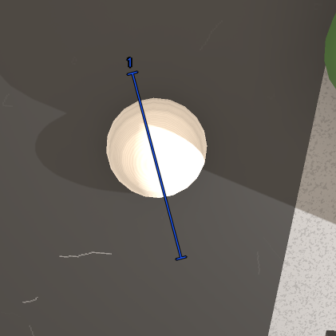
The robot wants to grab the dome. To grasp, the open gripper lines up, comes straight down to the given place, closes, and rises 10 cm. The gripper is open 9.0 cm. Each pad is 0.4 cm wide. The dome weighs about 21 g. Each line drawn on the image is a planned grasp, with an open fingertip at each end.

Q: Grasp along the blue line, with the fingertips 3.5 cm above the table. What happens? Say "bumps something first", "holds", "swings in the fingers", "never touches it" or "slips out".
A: never touches it
